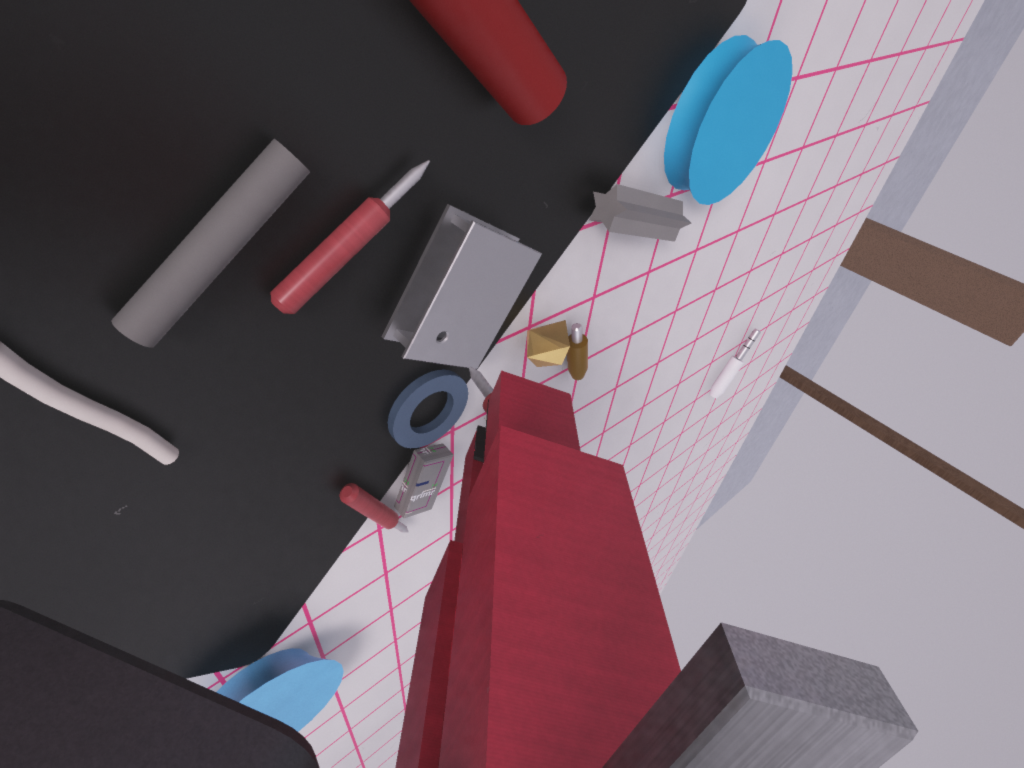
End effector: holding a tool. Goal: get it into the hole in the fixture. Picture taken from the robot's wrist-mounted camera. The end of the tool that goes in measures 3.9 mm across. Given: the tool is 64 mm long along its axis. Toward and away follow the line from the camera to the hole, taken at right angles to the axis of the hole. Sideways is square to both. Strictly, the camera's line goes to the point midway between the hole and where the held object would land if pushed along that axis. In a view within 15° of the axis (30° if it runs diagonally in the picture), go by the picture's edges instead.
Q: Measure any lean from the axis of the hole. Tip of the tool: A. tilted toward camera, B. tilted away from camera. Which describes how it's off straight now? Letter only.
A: B
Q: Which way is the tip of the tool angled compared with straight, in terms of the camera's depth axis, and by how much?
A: Away from the camera, 14°
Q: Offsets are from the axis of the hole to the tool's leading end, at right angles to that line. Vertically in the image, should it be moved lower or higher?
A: Higher
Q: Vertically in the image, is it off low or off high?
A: Low
